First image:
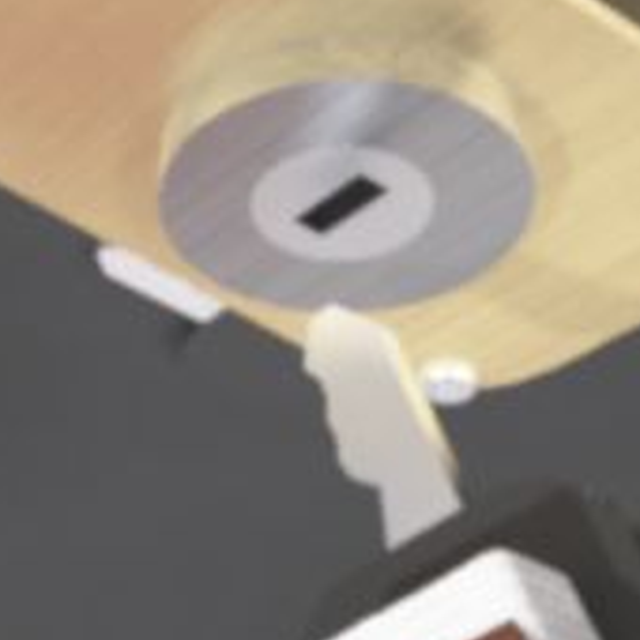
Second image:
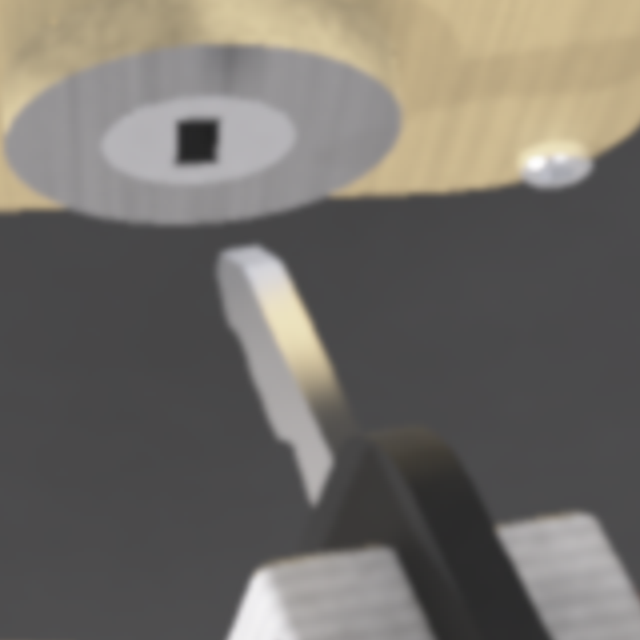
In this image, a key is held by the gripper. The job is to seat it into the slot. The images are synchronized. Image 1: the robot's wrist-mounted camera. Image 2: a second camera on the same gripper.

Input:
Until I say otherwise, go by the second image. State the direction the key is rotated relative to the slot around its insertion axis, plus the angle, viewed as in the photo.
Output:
clockwise, 10.0°
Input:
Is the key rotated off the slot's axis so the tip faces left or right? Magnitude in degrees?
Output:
Left, 15.9°
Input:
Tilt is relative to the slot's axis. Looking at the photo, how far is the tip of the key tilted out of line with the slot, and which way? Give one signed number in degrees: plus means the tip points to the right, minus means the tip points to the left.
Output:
-15.9°
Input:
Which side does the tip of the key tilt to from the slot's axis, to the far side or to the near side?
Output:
Far side
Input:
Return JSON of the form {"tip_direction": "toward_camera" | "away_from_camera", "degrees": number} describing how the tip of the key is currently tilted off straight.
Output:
{"tip_direction": "away_from_camera", "degrees": 10.1}
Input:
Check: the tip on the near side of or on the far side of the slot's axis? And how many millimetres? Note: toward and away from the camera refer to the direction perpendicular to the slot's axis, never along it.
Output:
Far side, 4 mm
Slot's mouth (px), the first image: [340, 205]
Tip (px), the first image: [330, 317]
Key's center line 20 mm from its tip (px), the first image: [443, 565]
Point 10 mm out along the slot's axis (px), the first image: [343, 317]
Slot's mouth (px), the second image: [197, 141]
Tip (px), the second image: [236, 258]
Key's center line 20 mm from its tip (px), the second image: [357, 521]
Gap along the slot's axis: 7 mm
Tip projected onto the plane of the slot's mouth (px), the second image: [228, 163]
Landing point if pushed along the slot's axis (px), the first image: [329, 241]
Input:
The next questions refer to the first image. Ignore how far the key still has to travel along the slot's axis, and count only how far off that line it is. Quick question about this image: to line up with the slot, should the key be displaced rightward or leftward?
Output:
It should be displaced rightward.
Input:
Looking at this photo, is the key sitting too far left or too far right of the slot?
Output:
It's sitting too far left.
